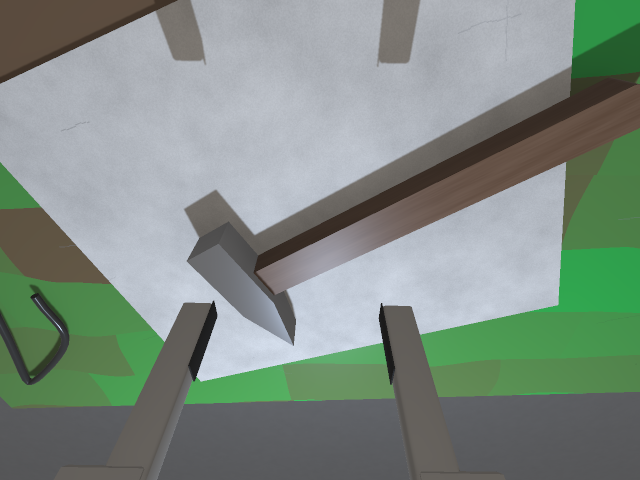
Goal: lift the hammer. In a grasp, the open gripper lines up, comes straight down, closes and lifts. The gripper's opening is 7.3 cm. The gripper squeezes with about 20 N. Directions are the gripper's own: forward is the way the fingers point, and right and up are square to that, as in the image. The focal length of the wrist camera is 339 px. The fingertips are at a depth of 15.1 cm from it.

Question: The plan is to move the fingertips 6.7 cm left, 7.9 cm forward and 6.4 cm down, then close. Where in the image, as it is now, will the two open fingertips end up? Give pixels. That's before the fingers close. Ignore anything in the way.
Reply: (167, 291) and (265, 292)

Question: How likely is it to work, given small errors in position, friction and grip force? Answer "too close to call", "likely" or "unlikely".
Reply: unlikely

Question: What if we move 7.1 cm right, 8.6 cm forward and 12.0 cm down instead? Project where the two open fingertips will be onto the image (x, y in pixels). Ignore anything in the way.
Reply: (348, 336) and (434, 337)

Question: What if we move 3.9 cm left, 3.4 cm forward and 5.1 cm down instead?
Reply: (181, 325) and (300, 327)

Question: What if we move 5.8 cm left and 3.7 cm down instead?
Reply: (113, 358) and (256, 360)

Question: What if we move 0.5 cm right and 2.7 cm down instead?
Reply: (234, 347) and (383, 349)
